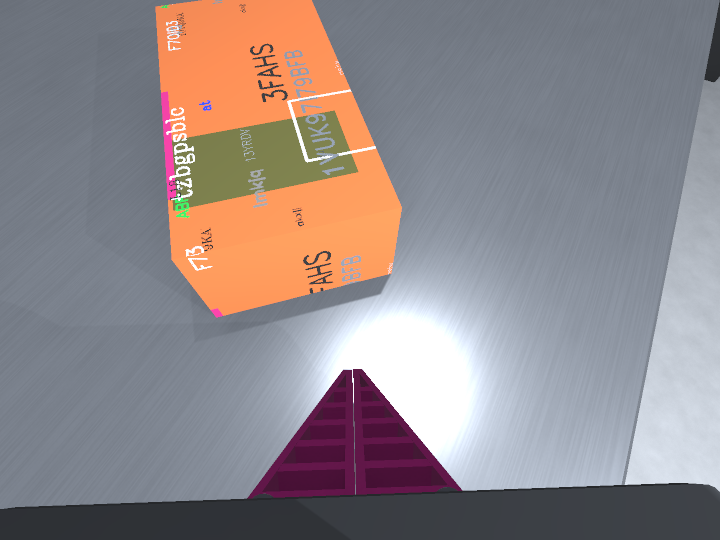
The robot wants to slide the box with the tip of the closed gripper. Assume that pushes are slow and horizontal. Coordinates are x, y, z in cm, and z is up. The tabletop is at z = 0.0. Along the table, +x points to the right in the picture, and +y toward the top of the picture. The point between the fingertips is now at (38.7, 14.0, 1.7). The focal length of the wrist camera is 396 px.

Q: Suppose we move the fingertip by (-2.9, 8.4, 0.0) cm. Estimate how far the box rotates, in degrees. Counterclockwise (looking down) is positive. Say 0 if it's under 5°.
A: 0
